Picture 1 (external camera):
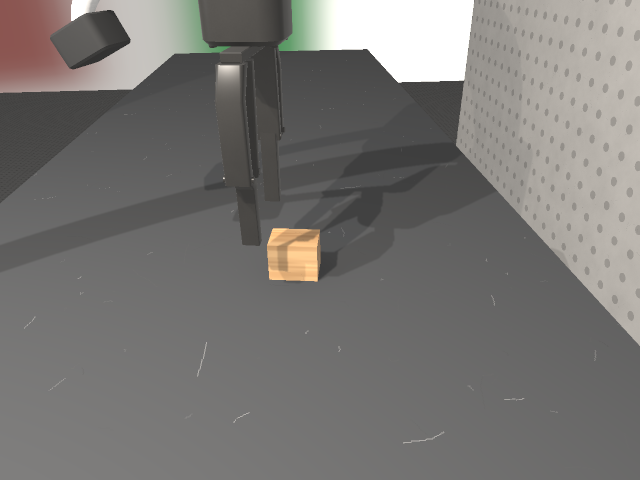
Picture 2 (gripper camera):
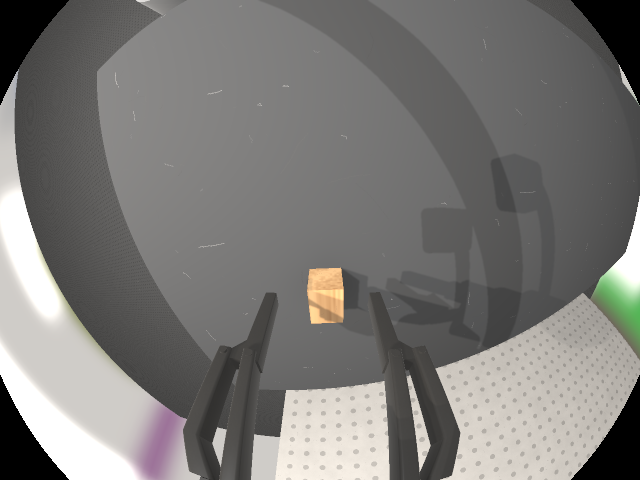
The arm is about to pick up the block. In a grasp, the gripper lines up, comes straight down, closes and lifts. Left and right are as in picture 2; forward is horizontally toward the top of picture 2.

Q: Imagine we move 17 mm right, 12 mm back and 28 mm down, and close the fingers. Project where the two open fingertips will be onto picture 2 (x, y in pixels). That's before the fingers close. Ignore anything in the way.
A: [304, 289] and [380, 287]

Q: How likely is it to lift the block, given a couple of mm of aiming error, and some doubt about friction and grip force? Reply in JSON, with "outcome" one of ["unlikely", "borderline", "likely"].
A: {"outcome": "likely"}

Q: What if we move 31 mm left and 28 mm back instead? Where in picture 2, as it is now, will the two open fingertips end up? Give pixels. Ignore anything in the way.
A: [245, 322] and [324, 325]
